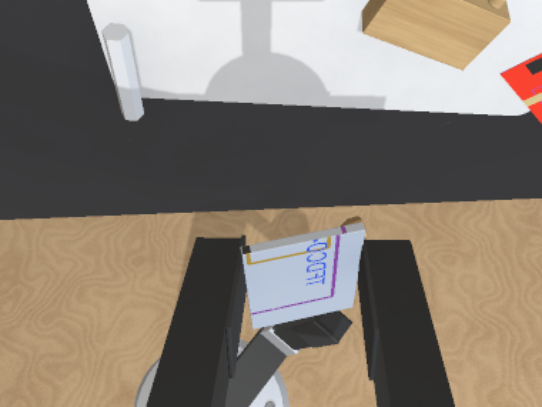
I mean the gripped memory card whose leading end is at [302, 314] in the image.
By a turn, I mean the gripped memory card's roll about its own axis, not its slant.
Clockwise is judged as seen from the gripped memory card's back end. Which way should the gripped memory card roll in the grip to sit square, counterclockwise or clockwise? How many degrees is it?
Clockwise, 14.7°
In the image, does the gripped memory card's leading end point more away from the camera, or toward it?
Away
